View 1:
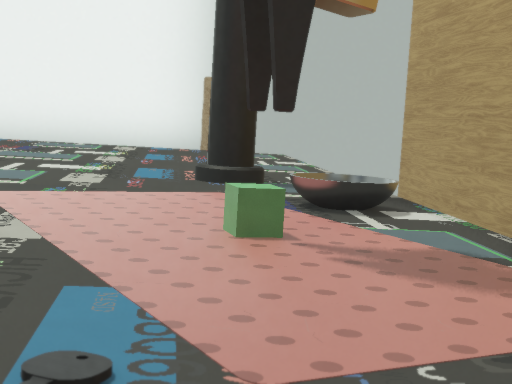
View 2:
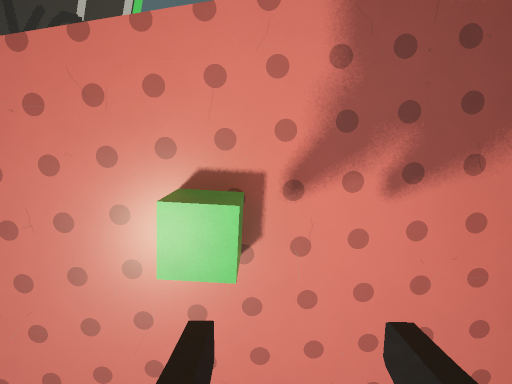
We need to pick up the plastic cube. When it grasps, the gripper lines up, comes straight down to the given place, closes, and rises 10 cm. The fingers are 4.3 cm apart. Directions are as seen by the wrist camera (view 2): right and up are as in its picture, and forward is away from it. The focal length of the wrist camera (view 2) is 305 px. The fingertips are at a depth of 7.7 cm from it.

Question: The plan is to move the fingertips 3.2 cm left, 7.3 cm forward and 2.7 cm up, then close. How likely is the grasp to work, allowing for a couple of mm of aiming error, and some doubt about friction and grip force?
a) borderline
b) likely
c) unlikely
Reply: a

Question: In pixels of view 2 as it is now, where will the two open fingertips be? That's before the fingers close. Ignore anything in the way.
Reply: [170, 213] and [257, 213]

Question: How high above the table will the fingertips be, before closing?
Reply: 1.1 cm

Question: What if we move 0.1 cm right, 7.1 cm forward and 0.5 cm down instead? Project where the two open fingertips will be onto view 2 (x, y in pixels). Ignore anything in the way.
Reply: [236, 279] and [325, 280]

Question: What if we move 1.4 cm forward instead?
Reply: [220, 315] and [363, 316]
